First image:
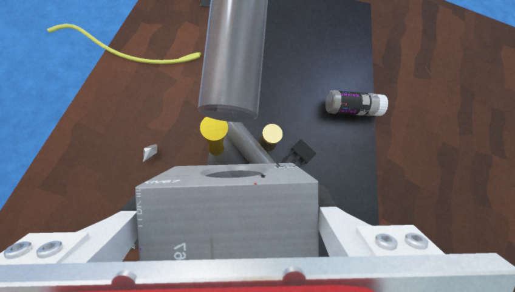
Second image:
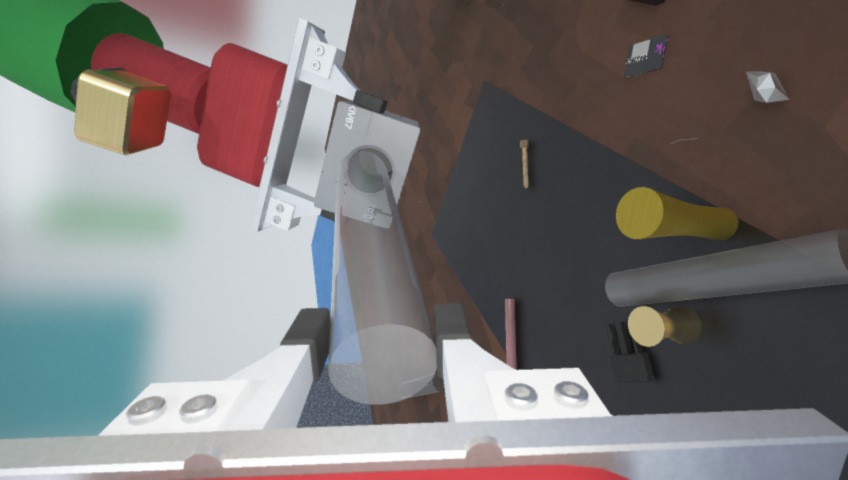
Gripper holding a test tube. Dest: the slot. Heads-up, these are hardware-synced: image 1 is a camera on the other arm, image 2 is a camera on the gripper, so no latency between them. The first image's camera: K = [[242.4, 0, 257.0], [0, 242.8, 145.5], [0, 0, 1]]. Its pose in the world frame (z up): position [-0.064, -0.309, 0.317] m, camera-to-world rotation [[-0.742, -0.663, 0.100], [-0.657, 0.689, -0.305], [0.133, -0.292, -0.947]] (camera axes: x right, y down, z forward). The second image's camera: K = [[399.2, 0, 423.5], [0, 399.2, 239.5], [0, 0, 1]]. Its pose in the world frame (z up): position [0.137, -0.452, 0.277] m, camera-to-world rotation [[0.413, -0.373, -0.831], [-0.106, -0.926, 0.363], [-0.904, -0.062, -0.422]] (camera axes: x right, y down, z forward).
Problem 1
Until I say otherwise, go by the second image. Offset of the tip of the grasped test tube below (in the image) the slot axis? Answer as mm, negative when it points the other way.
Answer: -2.5
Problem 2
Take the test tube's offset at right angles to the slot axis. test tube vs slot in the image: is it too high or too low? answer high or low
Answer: high
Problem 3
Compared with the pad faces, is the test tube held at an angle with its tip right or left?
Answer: left
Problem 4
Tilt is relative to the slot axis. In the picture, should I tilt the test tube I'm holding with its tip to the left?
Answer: No
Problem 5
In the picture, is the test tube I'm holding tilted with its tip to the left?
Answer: Yes
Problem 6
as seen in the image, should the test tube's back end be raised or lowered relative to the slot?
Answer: it should be raised.
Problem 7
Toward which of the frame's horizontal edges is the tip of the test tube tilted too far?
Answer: Toward the top edge
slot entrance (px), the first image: (234, 171)
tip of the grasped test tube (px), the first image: (227, 115)
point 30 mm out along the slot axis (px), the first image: (232, 103)
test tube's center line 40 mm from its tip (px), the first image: (236, 29)
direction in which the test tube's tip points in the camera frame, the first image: [-0.08, 0.99, -0.13]
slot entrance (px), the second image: (369, 171)
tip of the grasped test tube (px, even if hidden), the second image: (362, 174)
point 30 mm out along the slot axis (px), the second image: (363, 181)
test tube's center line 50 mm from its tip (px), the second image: (367, 216)
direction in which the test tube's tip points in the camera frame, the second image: [-0.17, -0.48, 0.86]
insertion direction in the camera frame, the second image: [-0.03, -0.33, 0.94]
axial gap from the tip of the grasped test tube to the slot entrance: 24.4 mm
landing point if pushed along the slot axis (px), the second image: (367, 167)
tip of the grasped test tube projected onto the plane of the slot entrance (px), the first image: (229, 171)
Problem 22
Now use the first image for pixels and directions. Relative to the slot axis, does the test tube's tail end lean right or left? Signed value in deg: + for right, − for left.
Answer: 7
